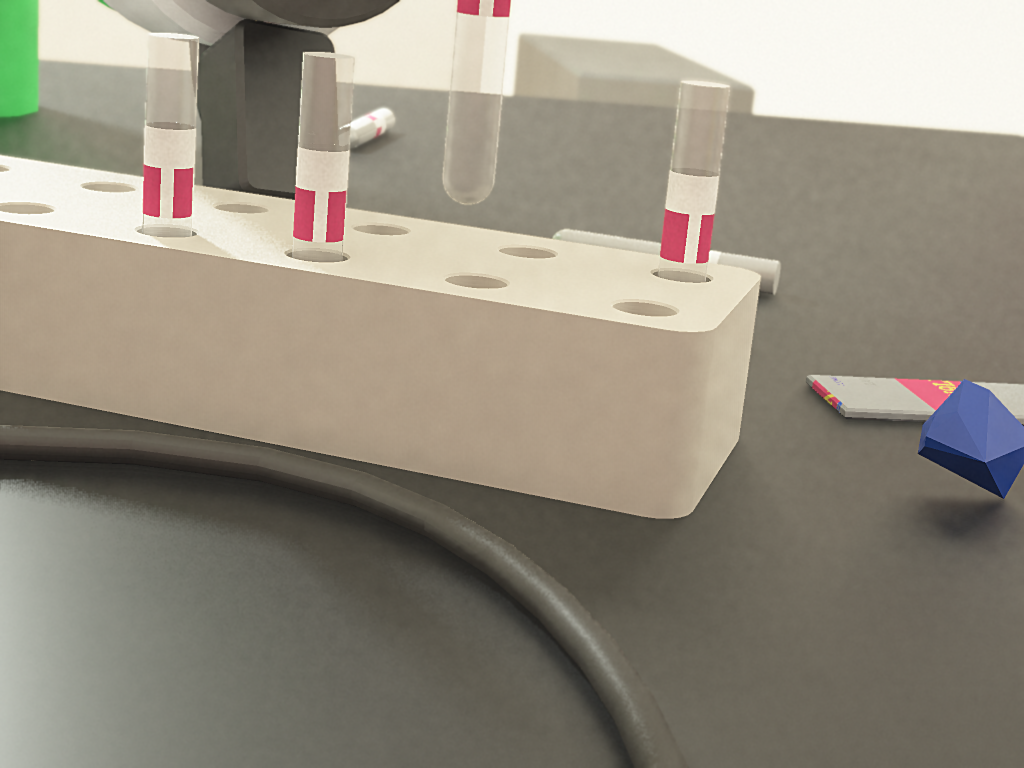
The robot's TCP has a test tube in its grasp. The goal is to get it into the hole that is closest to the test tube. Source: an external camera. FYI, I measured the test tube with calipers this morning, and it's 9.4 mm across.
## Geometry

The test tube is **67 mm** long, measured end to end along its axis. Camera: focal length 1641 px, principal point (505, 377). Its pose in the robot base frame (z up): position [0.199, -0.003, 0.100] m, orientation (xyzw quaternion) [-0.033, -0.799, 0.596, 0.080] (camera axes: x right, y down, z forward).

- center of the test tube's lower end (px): (466, 203)
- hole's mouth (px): (476, 280)
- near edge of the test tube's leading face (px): (466, 204)
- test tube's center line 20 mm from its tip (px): (476, 91)
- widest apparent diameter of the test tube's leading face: 10 px
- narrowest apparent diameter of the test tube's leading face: 2 px
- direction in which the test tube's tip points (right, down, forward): [-0.09, 0.95, 0.28]
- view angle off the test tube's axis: 79.6°
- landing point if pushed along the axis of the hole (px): (460, 277)
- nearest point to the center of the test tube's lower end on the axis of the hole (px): (482, 206)

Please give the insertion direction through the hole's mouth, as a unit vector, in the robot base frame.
[0.00, 0.00, -1.00]

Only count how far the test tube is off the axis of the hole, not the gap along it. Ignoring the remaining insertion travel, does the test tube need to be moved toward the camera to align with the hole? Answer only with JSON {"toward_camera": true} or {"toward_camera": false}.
{"toward_camera": true}

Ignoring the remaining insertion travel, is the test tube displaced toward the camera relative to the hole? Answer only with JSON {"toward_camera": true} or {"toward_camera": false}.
{"toward_camera": false}

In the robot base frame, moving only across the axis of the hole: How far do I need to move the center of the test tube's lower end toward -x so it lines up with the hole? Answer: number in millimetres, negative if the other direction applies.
2.7

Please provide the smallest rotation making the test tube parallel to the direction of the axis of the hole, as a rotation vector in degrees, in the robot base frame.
[0, 0, 0]

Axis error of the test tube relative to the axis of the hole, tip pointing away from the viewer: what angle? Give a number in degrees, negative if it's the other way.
0.2
